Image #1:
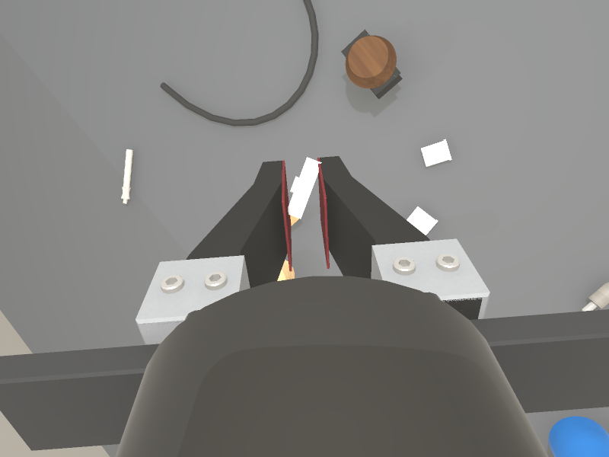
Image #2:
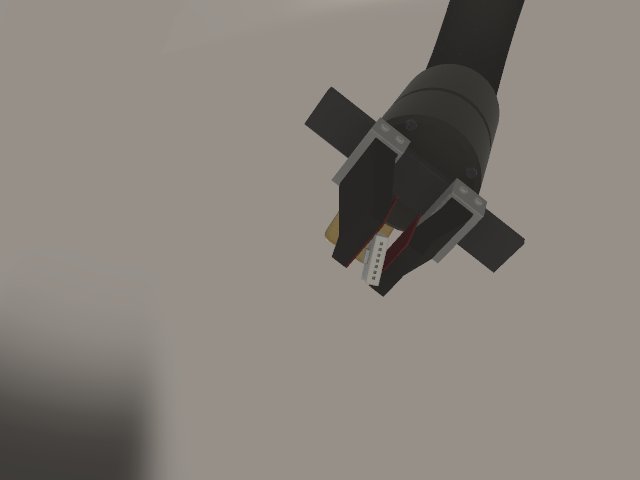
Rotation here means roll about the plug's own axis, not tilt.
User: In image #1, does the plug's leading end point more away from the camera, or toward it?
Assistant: away
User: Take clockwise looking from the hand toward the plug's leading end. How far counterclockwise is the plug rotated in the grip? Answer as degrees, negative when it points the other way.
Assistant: -25
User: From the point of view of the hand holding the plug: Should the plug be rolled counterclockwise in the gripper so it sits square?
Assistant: yes
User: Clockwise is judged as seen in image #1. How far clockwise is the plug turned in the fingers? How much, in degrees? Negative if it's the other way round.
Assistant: +25
